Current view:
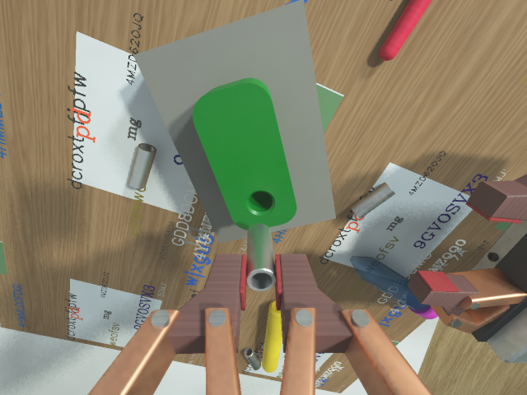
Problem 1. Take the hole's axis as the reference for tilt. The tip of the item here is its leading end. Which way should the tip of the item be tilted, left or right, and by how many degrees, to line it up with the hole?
Right, 2 degrees
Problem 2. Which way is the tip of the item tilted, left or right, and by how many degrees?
Left, 2 degrees
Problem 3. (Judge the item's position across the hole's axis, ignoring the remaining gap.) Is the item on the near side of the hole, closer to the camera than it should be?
No
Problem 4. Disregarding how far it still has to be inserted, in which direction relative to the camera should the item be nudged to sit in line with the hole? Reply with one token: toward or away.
toward
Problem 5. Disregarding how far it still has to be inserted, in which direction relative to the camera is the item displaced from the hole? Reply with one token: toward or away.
away
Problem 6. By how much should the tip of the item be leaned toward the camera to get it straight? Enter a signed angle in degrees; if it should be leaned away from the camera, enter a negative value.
3°
